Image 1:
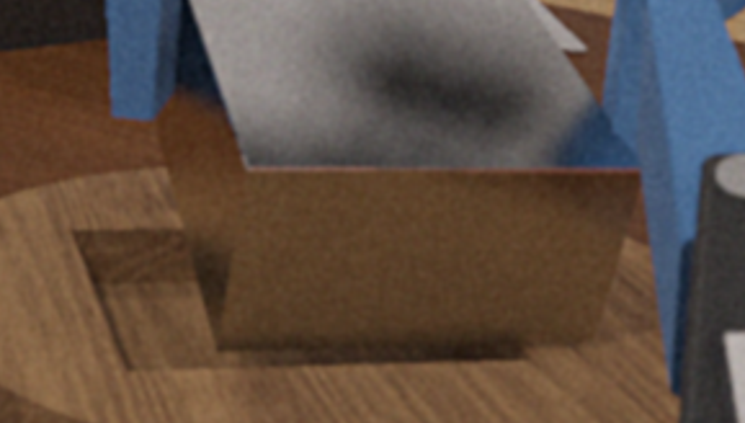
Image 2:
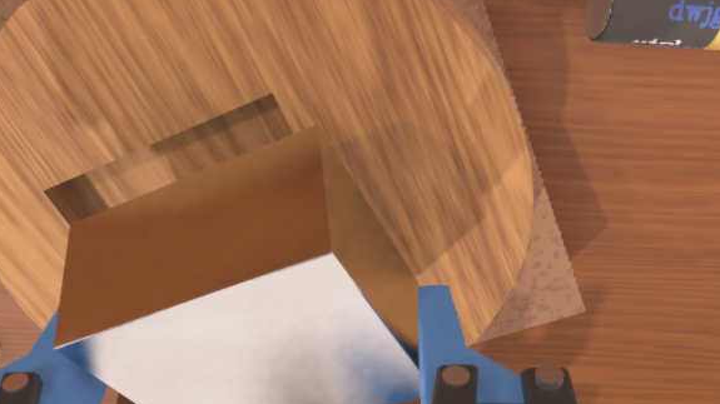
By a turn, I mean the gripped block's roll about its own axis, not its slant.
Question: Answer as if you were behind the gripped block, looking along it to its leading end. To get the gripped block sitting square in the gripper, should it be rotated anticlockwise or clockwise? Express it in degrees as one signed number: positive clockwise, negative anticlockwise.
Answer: 19.8
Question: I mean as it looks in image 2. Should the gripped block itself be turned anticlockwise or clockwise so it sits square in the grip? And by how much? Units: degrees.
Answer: Clockwise, 19.8°
